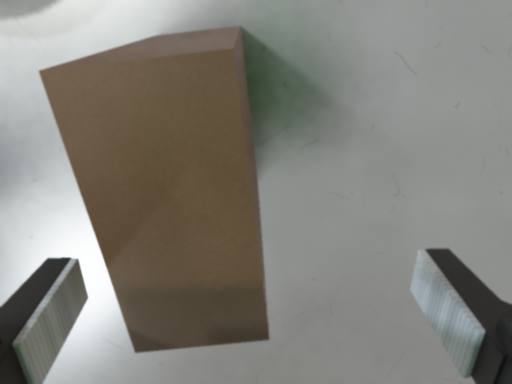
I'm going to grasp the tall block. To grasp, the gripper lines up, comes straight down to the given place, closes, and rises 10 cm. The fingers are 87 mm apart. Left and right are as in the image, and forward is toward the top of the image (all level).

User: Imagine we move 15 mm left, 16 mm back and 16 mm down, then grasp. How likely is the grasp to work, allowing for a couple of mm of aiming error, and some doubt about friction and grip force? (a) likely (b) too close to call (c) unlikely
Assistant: b

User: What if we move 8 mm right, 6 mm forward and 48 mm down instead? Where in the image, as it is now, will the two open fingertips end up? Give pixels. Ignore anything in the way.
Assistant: [151, 181] and [385, 177]

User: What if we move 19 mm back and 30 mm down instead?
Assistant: [127, 267] and [370, 261]

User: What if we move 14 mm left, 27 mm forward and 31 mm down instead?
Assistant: [58, 143] and [343, 138]

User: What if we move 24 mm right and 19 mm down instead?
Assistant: [185, 236] and [463, 230]

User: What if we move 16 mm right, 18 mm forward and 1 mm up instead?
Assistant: [134, 219] and [490, 211]

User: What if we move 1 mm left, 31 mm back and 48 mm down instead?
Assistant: [141, 262] and [351, 257]

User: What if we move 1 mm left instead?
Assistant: [78, 277] and [408, 269]
